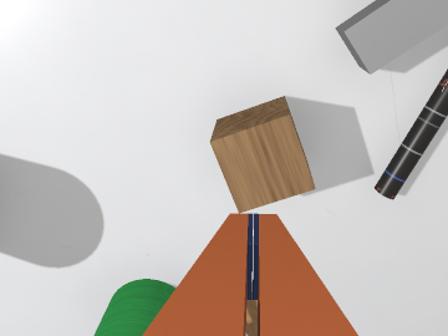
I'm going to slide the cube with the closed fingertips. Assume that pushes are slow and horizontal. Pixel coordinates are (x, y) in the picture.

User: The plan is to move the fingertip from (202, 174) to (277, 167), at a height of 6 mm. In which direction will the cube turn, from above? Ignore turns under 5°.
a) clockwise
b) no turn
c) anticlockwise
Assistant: c
